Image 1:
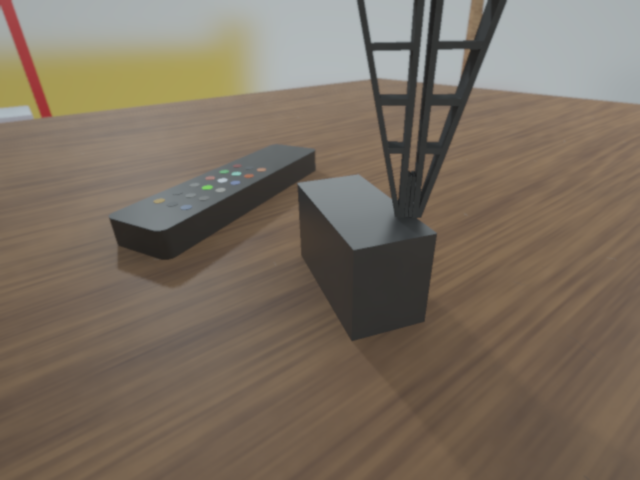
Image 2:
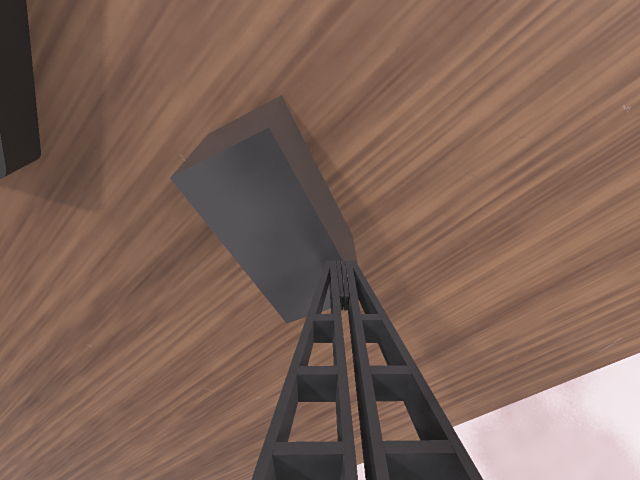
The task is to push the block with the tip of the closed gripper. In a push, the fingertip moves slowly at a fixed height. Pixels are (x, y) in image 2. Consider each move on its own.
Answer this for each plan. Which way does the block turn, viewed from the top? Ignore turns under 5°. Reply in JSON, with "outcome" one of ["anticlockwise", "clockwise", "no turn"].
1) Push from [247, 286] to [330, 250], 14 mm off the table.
{"outcome": "anticlockwise"}
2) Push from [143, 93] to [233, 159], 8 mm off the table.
{"outcome": "no turn"}
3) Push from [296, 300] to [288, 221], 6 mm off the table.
{"outcome": "no turn"}
